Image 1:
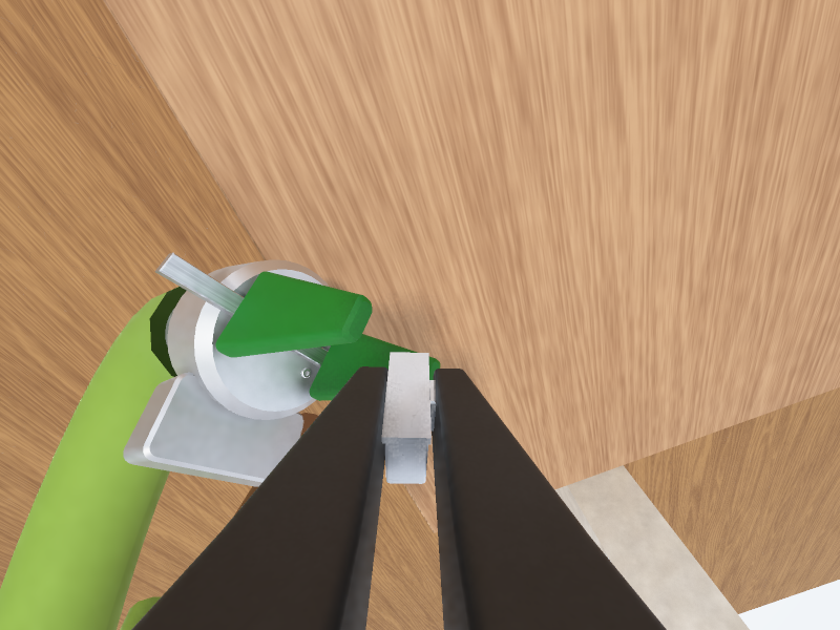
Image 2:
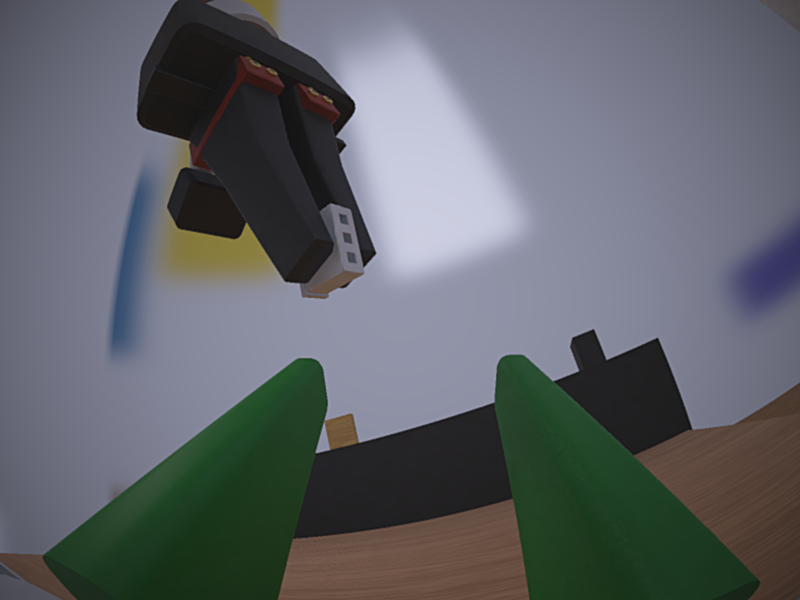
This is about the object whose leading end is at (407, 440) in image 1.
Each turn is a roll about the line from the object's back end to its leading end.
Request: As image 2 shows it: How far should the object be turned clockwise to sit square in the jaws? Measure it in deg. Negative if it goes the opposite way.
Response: 0

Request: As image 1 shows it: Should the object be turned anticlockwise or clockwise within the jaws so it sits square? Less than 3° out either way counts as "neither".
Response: neither
